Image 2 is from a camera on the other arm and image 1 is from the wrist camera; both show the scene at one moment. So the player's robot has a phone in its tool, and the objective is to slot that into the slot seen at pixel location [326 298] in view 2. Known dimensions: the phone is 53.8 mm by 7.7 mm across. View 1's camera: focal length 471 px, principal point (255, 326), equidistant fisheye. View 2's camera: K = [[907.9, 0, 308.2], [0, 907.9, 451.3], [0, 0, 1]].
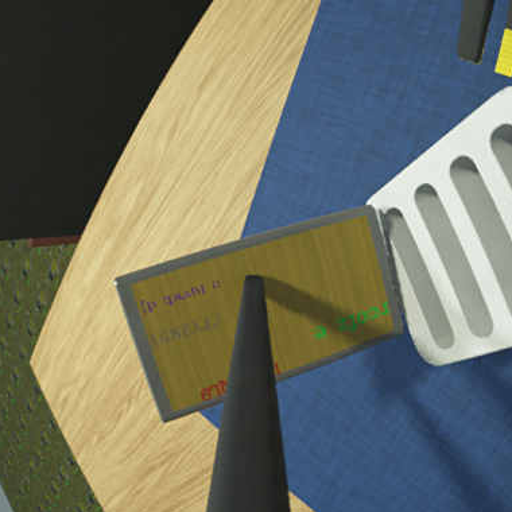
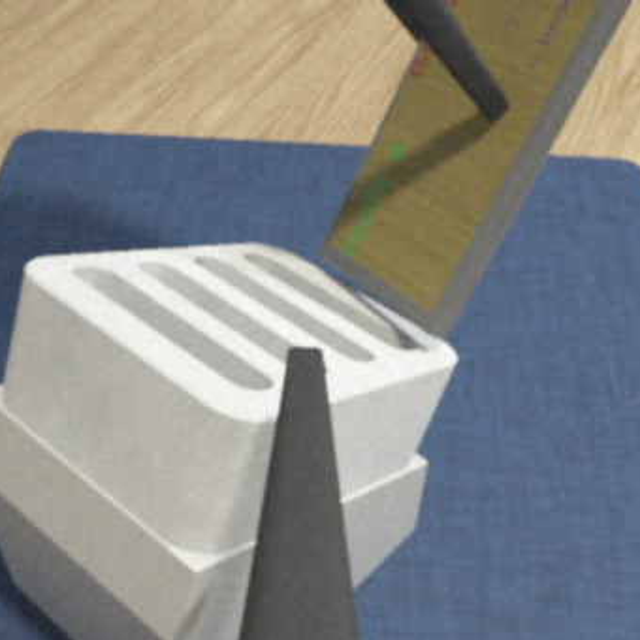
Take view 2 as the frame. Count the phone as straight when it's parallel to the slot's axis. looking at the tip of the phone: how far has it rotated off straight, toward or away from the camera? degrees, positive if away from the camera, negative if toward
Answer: -9°

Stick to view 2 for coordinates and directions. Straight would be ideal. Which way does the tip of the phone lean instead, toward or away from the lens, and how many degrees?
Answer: Toward the lens, 9°

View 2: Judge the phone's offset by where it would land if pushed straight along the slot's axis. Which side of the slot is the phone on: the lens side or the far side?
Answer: the far side

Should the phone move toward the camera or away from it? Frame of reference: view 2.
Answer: toward

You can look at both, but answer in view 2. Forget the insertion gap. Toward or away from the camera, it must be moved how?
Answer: Toward the camera

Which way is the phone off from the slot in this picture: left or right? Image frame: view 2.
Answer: right

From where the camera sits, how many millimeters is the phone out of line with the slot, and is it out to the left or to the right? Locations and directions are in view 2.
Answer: 12.5 mm, to the right

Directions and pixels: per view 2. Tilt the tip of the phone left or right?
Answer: Right

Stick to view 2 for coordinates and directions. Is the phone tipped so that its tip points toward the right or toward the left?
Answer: Its tip points toward the left.

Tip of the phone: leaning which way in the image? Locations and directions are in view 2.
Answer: Left
